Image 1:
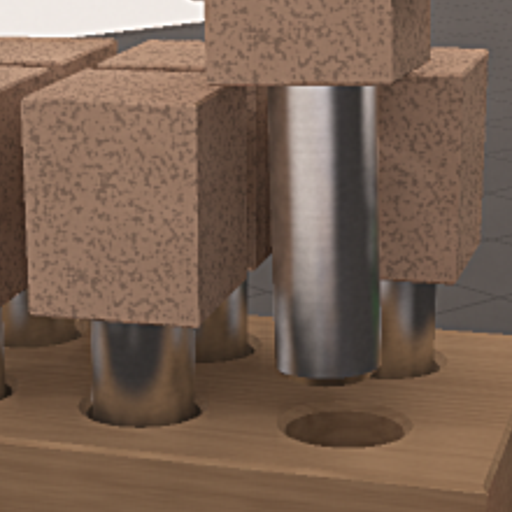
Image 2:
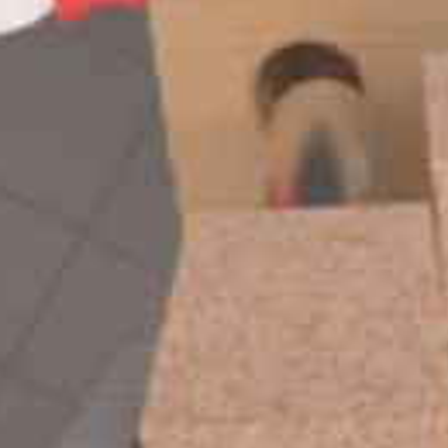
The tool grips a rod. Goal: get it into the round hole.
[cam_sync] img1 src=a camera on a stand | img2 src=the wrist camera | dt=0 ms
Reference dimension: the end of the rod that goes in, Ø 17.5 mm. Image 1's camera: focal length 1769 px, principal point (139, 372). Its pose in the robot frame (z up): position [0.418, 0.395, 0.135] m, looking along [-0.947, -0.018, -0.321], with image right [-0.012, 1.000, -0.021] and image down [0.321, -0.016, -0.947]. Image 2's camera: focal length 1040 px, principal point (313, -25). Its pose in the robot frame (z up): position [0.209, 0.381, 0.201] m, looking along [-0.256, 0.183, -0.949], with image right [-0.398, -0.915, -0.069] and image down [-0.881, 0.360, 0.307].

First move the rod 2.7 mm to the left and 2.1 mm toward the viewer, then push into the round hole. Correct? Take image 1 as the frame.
No. That move goes the wrong way. Swing the rod's back end 2° to the right and 2° toward the viewer, pivoting on its tip. Move the rod 2.7 mm to the right and 2.1 mm toward the viewer. Then slide it straight in.
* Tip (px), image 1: (328, 375)
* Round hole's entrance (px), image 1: (344, 423)
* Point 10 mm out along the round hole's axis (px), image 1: (345, 366)
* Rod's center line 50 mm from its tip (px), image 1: (321, 70)
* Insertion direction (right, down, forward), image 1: [0.02, 0.95, 0.32]
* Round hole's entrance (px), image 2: (307, 95)
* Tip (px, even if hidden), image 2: (322, 121)
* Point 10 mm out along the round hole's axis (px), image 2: (303, 120)
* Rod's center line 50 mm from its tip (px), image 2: (317, 308)
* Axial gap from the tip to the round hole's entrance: 7.7 mm
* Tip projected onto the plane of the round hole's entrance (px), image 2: (325, 102)
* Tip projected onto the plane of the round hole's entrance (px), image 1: (328, 419)
